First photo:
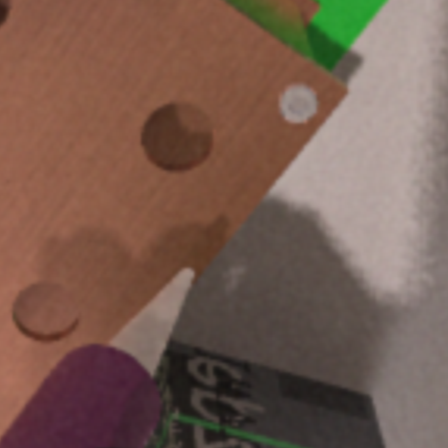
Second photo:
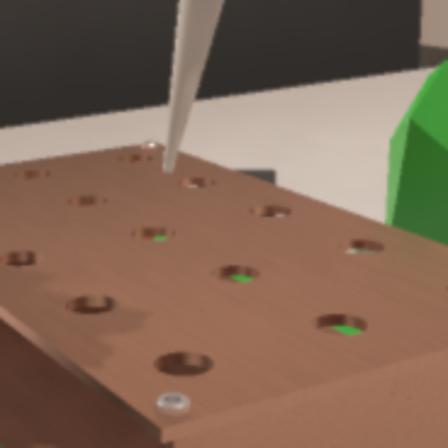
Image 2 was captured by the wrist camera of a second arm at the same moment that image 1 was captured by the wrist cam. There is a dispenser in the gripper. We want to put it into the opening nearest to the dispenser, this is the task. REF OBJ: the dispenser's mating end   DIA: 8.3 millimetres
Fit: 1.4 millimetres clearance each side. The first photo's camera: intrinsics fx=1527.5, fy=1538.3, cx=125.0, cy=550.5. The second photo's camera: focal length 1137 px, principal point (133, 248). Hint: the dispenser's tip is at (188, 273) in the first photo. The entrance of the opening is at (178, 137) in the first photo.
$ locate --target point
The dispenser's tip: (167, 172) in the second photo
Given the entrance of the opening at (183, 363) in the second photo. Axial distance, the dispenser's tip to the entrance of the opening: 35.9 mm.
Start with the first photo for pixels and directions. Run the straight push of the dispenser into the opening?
No. Tilt the dispenser's tail end 18.1 deg right and 7.2 deg away from the camera, pivoting on its tip. Move the dispenser 3 mm towards the camera. Then push it straight in.
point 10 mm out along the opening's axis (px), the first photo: (181, 167)
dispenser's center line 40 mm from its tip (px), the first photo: (92, 415)
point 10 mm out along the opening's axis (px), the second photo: (183, 313)
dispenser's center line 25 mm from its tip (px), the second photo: (195, 30)
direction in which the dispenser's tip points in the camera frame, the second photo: [-0.19, 0.98, 0.05]
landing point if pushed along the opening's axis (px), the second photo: (169, 360)
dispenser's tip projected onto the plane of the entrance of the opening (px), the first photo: (175, 156)
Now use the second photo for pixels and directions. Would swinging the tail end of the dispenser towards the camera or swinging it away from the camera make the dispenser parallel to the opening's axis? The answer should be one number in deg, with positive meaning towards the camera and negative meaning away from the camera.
15.6
